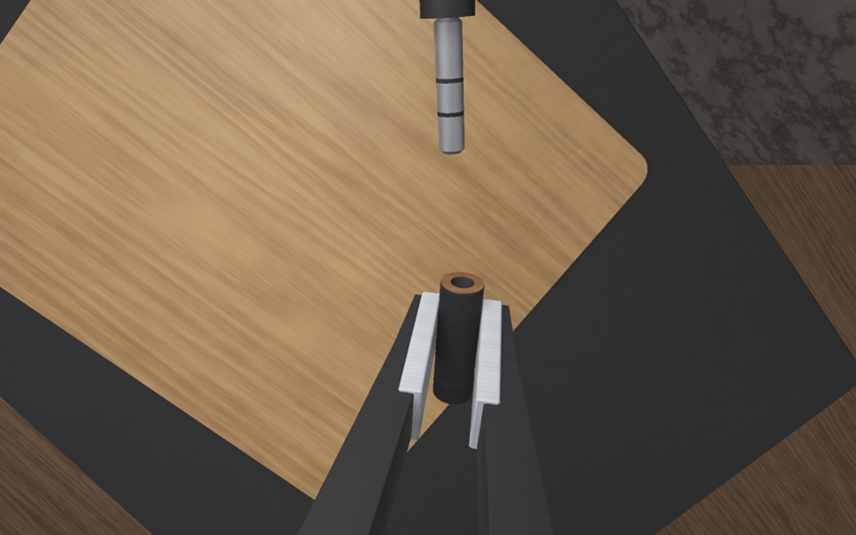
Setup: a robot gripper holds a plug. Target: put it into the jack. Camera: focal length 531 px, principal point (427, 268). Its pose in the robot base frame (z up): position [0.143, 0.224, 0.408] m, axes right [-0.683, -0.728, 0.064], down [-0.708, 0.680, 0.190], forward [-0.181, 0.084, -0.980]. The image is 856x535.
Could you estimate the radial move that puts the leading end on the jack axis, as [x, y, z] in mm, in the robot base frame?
[-4.2, -3.2, 2.2]
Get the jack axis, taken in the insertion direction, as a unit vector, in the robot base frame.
[-0.68, 0.68, -0.29]
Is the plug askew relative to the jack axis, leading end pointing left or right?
Right
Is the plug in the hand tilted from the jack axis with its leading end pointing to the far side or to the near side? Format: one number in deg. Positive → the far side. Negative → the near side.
-1
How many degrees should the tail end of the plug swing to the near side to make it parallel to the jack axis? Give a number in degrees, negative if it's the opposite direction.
1
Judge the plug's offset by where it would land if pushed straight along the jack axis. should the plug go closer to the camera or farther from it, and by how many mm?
closer to the camera, 1.6 mm
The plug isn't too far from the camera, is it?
Yes, it is.
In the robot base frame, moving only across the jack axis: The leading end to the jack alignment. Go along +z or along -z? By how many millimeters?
2.2 mm +z
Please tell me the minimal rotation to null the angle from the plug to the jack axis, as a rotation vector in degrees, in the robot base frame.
[0, -2, -6]
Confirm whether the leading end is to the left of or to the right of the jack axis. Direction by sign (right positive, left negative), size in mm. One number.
-5.5
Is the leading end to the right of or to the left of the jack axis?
Left
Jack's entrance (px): (462, 282)
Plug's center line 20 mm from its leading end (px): (449, 65)
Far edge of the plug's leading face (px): (452, 150)
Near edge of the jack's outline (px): (462, 288)
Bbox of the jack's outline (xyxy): [450, 276, 474, 288]
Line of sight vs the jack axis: 61°
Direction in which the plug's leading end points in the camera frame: [0.05, 0.89, 0.45]
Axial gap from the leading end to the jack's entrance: 35.2 mm
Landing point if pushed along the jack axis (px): (442, 277)
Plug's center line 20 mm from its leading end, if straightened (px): (458, 65)
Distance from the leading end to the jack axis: 5.7 mm
